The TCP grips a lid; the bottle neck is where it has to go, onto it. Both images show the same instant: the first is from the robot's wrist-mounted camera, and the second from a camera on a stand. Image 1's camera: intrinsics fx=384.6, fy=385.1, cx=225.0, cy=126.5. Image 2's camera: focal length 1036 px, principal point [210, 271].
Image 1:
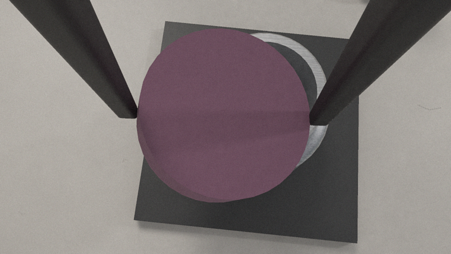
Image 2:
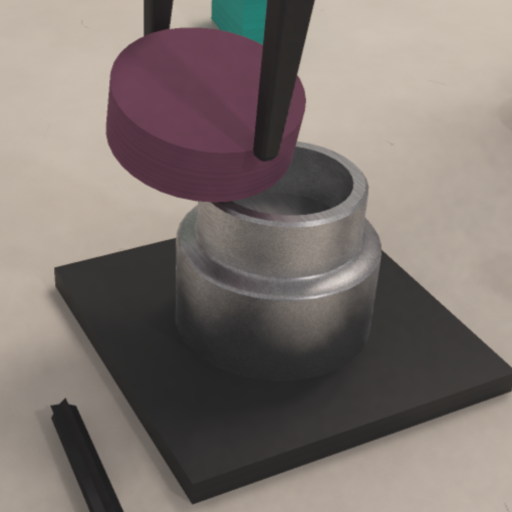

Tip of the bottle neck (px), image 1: [265, 88]
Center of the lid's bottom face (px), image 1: [215, 123]
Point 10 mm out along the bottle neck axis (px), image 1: [268, 78]
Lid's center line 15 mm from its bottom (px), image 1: [227, 112]
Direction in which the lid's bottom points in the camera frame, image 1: [-0.26, 0.23, 0.94]
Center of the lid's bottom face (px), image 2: [200, 136]
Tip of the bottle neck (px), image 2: [283, 178]
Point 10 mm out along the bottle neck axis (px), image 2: [286, 147]
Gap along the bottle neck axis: 9 mm
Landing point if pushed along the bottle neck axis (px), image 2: [199, 163]
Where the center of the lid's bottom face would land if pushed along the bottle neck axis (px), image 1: [215, 130]
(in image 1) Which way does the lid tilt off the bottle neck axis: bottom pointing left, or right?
Left
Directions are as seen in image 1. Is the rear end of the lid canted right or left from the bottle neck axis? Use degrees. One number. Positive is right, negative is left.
14
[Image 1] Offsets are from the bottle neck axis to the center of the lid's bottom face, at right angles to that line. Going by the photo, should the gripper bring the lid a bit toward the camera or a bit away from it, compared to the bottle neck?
A bit away from the camera, 20 mm.
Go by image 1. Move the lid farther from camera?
Yes
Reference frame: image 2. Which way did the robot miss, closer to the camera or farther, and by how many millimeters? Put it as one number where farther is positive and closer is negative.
+6 mm
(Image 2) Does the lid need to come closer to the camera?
Yes.
